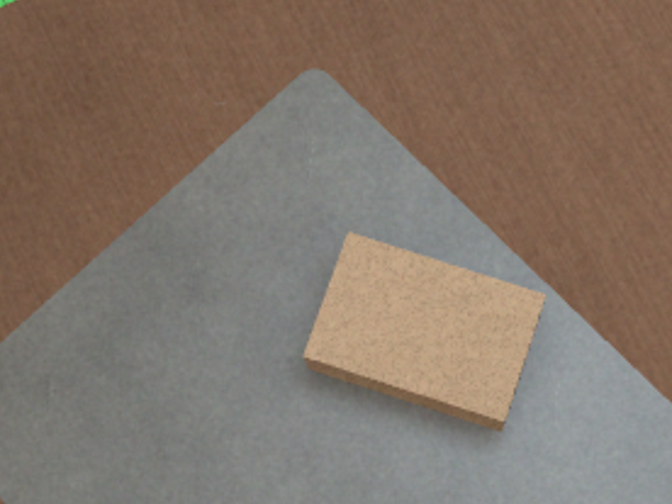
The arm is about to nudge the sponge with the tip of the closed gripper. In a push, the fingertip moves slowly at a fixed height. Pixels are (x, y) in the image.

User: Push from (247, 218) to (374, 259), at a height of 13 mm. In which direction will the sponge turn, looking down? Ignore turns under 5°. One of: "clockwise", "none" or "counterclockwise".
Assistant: clockwise
